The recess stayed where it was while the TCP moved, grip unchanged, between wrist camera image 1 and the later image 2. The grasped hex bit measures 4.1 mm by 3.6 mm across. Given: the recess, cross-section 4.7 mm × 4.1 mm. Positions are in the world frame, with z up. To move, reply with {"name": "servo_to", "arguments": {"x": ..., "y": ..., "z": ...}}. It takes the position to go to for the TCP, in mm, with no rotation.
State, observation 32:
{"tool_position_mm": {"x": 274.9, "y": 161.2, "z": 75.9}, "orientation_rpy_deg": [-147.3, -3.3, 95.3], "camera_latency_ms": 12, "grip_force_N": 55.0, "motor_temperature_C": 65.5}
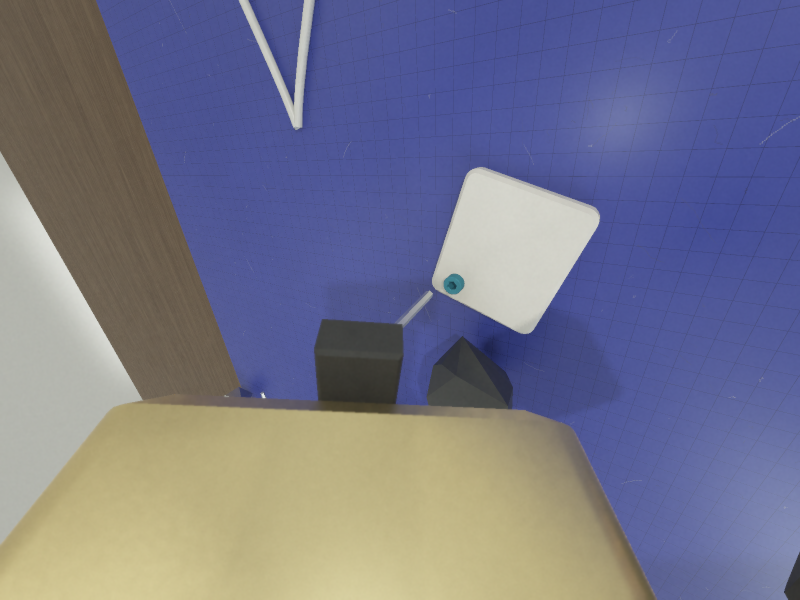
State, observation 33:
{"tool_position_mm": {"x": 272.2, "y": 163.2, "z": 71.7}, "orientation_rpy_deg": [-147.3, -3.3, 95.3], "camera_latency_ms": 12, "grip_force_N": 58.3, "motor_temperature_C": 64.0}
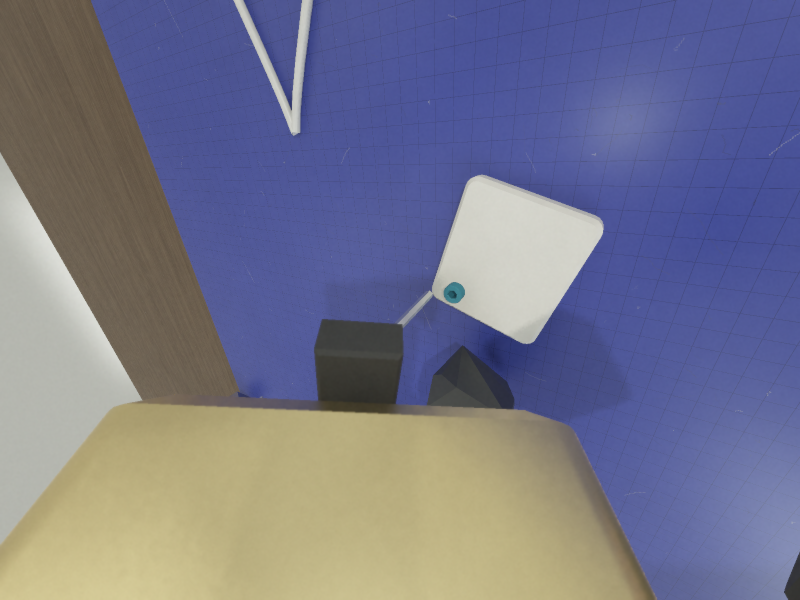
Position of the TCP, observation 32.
{"x": 274.9, "y": 161.2, "z": 75.9}

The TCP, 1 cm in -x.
{"name": "servo_to", "arguments": {"x": 262.2, "y": 163.2, "z": 71.7}}
